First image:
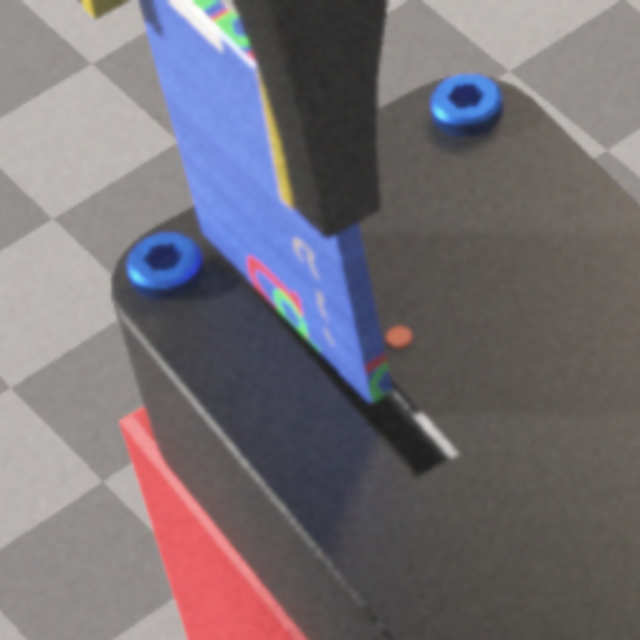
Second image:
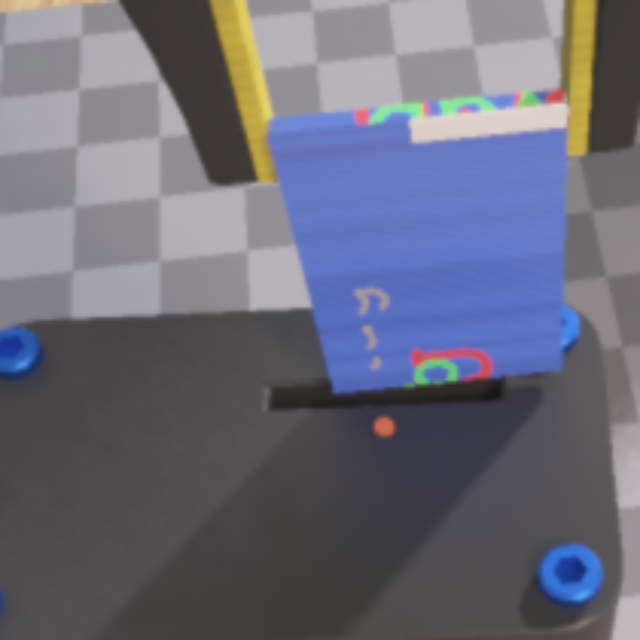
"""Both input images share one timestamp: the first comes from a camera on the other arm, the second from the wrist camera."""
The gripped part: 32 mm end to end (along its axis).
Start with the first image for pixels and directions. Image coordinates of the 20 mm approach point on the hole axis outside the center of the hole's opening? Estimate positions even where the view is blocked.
[315, 191]
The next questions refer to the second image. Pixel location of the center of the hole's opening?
[384, 390]
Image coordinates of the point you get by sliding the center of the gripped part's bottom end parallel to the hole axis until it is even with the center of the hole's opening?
[448, 382]
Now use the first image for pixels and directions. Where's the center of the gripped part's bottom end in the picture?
[295, 310]
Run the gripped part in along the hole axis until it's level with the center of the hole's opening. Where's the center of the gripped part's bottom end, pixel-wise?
[298, 321]
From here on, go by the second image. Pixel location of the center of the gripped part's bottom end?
[447, 374]
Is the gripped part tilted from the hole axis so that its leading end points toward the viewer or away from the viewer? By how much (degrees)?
2° toward
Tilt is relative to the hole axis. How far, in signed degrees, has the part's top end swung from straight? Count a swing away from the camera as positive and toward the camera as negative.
+2°
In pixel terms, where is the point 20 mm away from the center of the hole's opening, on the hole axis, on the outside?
[360, 252]
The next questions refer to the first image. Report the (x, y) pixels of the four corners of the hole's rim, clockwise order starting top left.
[254, 284], [285, 267], [450, 453], [418, 472]
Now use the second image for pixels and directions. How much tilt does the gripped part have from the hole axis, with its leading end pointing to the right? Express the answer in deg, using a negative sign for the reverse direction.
+1
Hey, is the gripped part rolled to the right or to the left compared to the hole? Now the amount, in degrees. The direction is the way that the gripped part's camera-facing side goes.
3° right
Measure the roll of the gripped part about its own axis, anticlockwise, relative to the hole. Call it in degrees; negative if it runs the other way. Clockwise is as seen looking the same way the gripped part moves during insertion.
+3
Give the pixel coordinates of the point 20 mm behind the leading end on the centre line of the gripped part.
[430, 227]
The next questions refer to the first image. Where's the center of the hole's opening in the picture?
[349, 367]
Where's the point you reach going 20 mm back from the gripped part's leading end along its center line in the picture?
[253, 138]
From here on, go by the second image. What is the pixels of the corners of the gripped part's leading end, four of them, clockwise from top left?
[334, 378], [558, 355], [561, 370], [334, 394]
